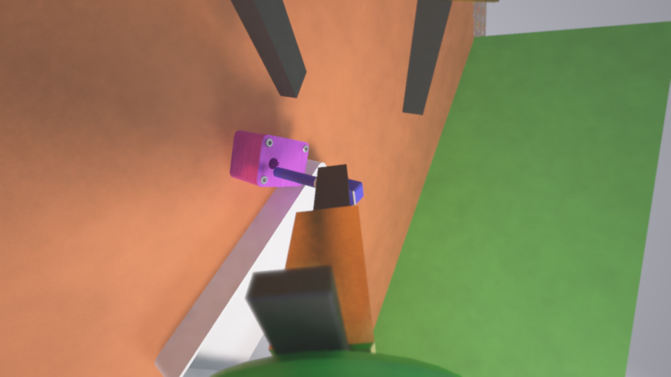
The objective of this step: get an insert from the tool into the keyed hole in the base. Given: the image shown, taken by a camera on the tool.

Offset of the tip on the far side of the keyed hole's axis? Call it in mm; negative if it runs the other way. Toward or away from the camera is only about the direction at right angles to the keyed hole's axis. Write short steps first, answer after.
Tip at (276,171), keyed hole at (273,163)
Gap along the axis ≈ 7.2 mm
Pushed straight in, it lands at (270,170)
Its miss has a component of 1.5 px closer to the camera
Scale that way ≈ 1.0 px/mm
Offset = 1.5 / 1.0 = 1.5 mm
Answer: -1.5

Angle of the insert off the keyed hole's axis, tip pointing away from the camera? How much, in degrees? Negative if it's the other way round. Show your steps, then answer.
If it were straight, the insert would be seen about 44° from end-on
It's seen about 44° from end-on
Its rear end leans 44 - 44 = 0°
Answer: 0

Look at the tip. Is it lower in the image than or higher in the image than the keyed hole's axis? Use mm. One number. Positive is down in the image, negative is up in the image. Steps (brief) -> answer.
Tip at (276,171), keyed hole at (273,163)
Gap along the axis ≈ 7.2 mm
Pushed straight in, it lands at (270,170)
Its miss has a component of 7.1 px down in the image
Scale that way ≈ 1.33 px/mm
Offset = 7.1 / 1.33 = 5.3 mm
Answer: 5.3

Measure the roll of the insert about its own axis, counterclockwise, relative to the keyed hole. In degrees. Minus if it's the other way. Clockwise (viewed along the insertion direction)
31

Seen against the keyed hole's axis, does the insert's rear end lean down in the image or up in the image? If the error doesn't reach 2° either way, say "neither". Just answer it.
neither

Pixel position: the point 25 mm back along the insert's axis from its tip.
(302,178)

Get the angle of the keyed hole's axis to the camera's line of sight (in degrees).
43

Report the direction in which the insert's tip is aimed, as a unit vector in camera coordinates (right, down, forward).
[-0.81, -0.22, 0.54]

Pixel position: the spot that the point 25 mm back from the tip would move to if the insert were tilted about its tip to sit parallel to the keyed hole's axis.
(302,178)

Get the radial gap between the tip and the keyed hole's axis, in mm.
5.6
